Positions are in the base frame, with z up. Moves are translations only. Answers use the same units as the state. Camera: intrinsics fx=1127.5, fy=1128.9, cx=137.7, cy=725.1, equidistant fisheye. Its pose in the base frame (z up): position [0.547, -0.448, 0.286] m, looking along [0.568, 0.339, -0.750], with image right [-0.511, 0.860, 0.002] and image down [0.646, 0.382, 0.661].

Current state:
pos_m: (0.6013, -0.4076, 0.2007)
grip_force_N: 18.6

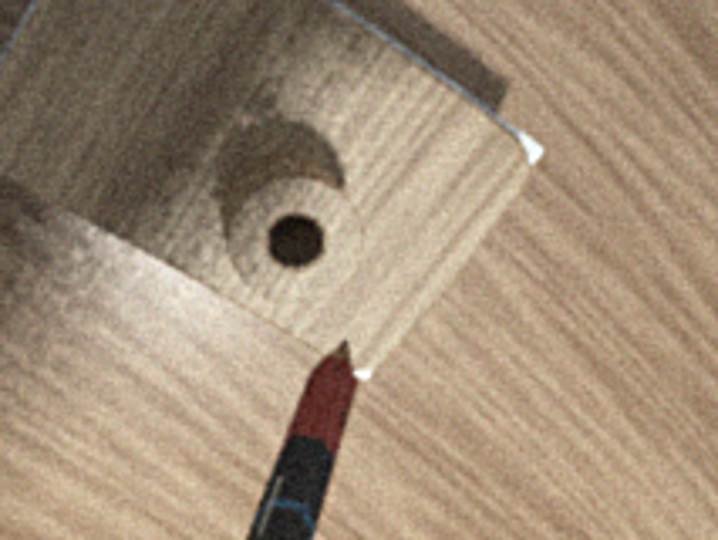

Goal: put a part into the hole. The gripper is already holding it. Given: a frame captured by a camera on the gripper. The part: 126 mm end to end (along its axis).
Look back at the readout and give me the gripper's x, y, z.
(0.6013, -0.4076, 0.2007)
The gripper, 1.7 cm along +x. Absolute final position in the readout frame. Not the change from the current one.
(0.6183, -0.4076, 0.2007)
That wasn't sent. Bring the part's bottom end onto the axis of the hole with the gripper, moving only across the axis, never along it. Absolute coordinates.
(0.6011, -0.4096, 0.2007)
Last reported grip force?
18.6 N
